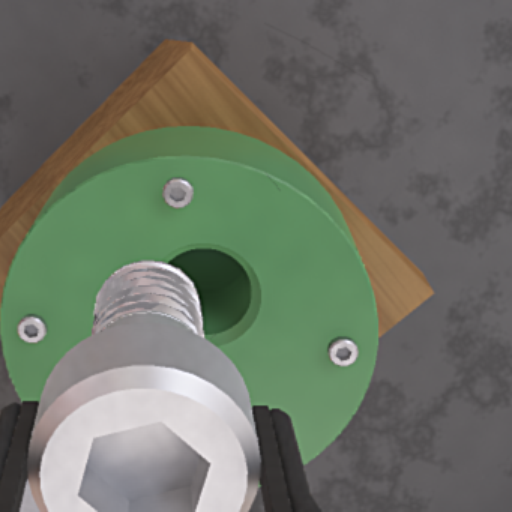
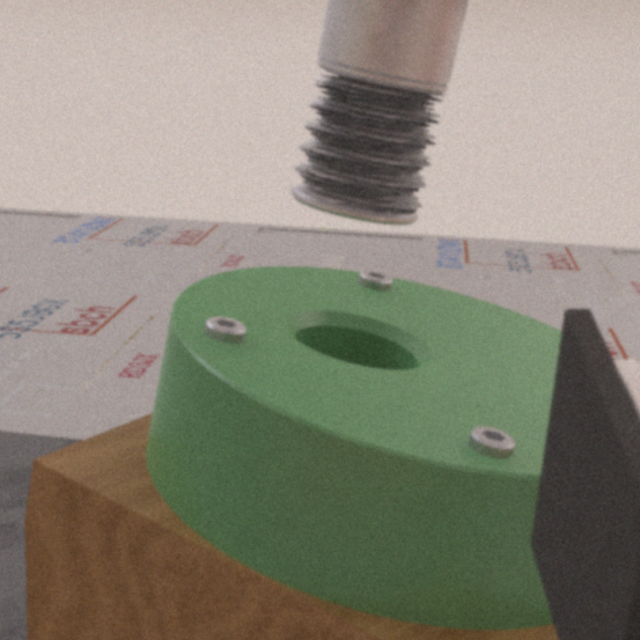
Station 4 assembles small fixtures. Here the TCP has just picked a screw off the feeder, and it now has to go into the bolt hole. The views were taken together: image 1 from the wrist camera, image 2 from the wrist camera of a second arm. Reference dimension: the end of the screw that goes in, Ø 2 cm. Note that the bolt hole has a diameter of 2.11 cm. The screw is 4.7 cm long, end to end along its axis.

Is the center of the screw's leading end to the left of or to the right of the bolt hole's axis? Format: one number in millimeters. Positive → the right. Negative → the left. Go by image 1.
-10.9
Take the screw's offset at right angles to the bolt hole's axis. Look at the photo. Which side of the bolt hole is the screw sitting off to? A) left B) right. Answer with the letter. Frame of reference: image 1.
A
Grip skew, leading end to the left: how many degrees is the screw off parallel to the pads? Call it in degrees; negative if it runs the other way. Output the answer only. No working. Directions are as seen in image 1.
0
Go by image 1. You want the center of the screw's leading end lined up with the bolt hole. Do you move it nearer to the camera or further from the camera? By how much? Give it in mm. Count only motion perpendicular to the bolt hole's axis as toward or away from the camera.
further, 8.6 mm
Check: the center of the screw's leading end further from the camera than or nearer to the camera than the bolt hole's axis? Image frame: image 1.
nearer
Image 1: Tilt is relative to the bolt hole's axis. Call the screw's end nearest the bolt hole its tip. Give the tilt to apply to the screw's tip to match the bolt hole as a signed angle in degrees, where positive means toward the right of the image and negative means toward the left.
+4°
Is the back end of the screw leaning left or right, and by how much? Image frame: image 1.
Right, 4°
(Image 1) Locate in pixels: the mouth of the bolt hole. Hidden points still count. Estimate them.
(203, 296)
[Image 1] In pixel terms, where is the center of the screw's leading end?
(148, 306)
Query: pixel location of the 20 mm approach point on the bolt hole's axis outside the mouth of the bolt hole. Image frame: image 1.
(201, 343)
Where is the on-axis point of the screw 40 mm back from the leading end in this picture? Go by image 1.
(144, 443)
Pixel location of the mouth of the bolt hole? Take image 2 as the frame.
(359, 338)
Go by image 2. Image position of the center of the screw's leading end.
(353, 209)
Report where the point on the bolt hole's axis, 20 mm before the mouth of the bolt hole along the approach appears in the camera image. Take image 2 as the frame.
(387, 223)
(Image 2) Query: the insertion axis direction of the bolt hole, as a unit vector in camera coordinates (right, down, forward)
[-0.21, 0.90, 0.38]
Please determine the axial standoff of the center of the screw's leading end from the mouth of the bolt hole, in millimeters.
24.0 mm
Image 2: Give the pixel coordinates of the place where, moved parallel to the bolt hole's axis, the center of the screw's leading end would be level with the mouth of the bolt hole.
(319, 356)
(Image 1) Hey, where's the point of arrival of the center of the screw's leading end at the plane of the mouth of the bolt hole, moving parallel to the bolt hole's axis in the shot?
(157, 254)
